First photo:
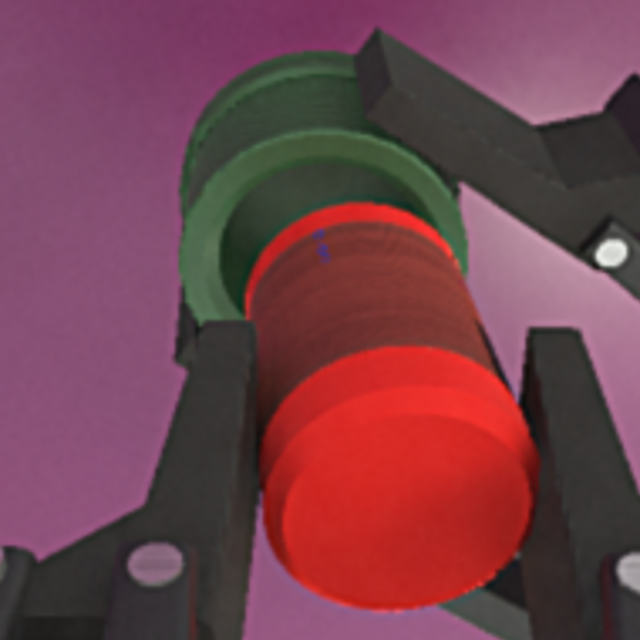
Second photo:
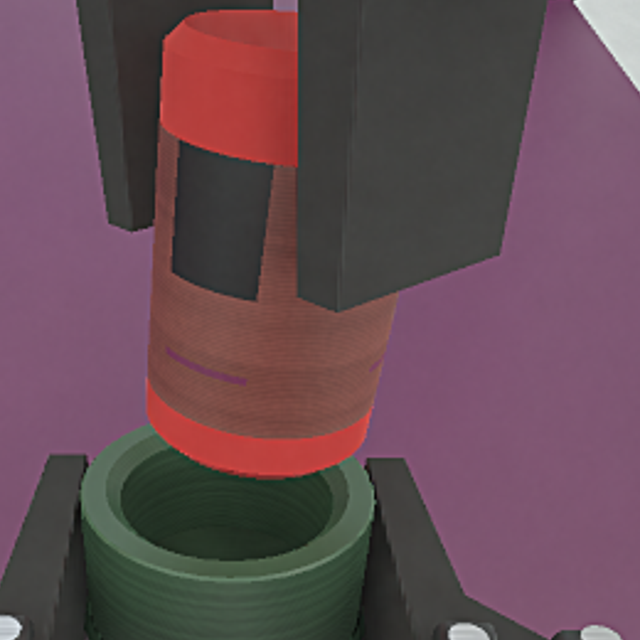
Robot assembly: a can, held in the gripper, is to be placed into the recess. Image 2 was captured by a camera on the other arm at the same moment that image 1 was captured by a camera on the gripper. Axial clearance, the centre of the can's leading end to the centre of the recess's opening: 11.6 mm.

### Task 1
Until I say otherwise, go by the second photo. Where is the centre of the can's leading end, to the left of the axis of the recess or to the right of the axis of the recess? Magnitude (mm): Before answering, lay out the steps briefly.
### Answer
Leading end at (254, 422), recess at (226, 483)
Gap along the axis ≈ 11.6 mm
Pushed straight in, it lands at (251, 491)
Its miss has a component of 24.8 px to the right
Scale that way ≈ 6.87 px/mm
Offset = 24.8 / 6.87 = 3.6 mm
Answer: right, 3.6 mm

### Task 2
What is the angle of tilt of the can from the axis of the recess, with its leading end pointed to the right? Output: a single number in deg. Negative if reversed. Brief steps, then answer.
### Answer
Leading end at (254, 422)
30 mm back along its center line: (284, 205)
If it were straight, that would be at (265, 201)
The difference has a component of 19.3 px to the right
At about 8.59 px/mm, that's 19.3 / 8.59 = 2.2 mm
Its rear end leans asin(2.2 / 30) = 4° that way, so its leading end points to the left
Answer: -4

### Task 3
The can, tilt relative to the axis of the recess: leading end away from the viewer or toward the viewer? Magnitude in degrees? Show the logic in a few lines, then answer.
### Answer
If it were straight, the can would be seen about 60° from end-on
It's seen about 58° from end-on
Its rear end leans 60 - 58 = 2° toward the viewer, so its leading end points away from the viewer
Answer: away, 2 deg
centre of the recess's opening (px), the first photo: (324, 267)
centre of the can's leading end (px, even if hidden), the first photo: (353, 297)
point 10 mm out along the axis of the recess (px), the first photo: (326, 302)
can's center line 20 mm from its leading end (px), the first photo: (372, 373)
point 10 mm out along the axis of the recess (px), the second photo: (228, 424)
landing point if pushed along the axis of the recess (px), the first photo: (349, 257)
